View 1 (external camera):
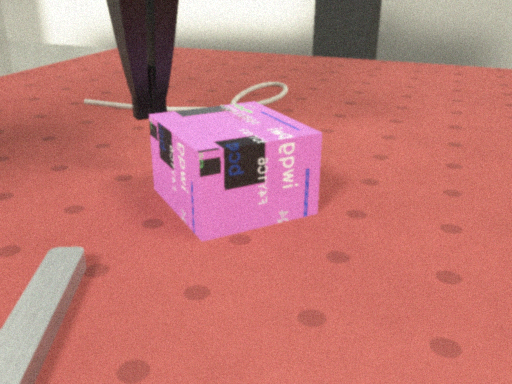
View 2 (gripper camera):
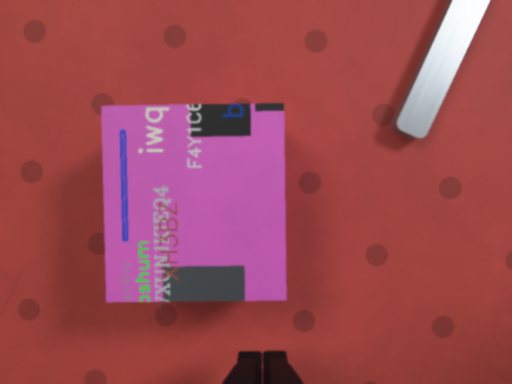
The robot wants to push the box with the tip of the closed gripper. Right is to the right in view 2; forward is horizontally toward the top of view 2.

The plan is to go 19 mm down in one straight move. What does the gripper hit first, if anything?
Nothing
